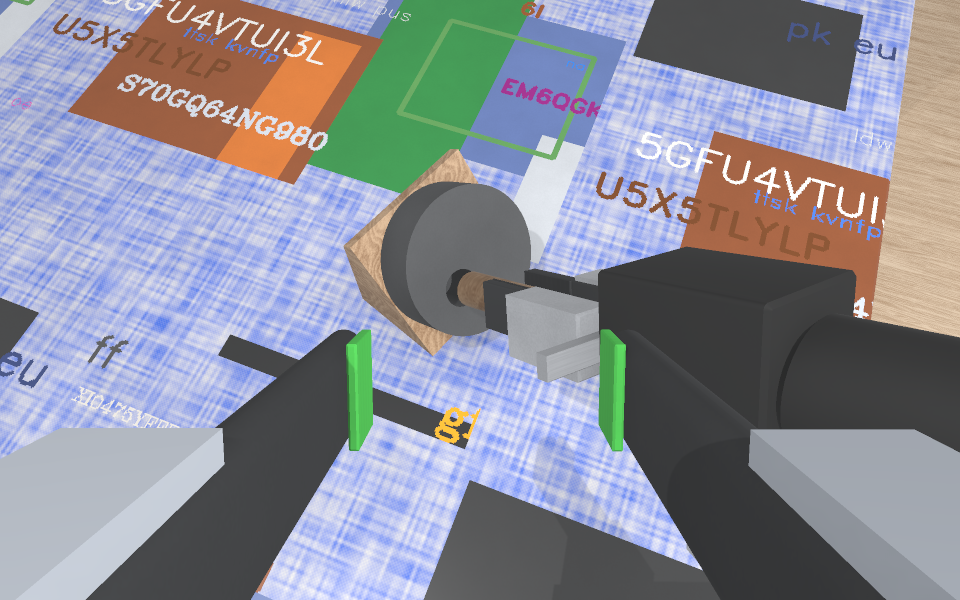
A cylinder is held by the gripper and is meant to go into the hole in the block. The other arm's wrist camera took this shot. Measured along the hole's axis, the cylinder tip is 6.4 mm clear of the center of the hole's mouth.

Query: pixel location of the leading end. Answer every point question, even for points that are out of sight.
(469, 288)
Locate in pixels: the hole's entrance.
(461, 287)
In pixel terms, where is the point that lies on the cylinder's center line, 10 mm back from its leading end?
(482, 291)
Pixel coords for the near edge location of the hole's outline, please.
(446, 283)
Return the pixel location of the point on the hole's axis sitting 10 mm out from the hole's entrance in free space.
(473, 291)
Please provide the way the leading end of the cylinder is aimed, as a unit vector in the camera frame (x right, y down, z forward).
[-0.60, -0.18, 0.78]
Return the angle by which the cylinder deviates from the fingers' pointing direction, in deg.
0°
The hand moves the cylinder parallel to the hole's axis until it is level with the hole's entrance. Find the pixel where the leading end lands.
(462, 286)
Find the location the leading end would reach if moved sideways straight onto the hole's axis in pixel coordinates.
(469, 290)
